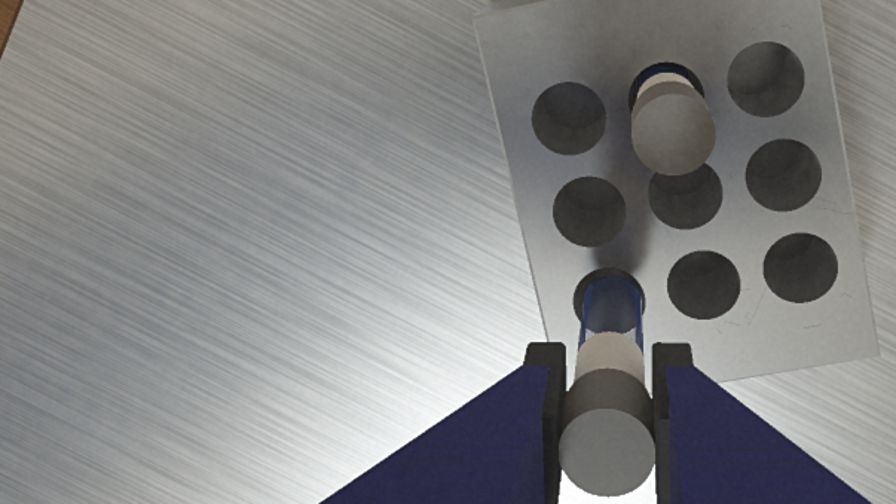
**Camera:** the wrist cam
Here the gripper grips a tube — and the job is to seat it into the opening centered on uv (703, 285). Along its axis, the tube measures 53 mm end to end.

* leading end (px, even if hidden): (612, 301)
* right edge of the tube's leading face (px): (638, 299)
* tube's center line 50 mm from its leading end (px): (607, 441)
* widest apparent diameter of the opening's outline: 74 px
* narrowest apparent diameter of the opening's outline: 69 px
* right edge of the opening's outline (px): (740, 282)
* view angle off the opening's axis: 22°
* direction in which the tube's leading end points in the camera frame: [0.07, -0.19, 0.98]
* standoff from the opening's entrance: 7.0 mm
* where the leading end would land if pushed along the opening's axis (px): (612, 287)

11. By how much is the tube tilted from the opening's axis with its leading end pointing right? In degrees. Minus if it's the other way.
0

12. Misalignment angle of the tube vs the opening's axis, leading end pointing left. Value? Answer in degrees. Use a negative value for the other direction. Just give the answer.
0
